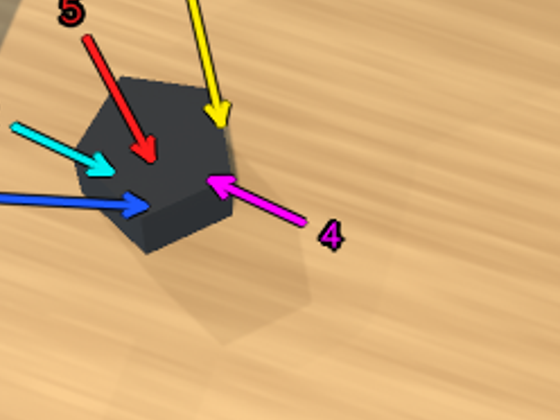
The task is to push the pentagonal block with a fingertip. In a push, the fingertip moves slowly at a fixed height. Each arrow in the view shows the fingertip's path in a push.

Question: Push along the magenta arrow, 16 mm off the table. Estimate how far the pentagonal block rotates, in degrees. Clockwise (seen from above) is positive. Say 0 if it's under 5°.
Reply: 0
